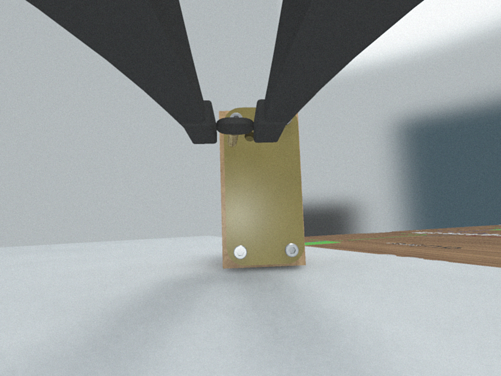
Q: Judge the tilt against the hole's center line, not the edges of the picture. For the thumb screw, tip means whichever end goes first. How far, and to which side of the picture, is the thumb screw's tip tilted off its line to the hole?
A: 5° to the left
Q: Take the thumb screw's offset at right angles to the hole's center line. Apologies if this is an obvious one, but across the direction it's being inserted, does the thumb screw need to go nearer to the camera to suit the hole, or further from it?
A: further
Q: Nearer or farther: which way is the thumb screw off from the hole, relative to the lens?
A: Nearer
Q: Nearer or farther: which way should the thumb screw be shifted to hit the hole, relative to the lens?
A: Farther
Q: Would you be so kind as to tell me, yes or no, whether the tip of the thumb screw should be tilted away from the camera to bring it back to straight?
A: Yes
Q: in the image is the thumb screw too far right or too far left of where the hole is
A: too far left
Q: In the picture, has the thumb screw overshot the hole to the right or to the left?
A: It has overshot to the left.
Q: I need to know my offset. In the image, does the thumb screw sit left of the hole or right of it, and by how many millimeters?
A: Left of it, 7 mm
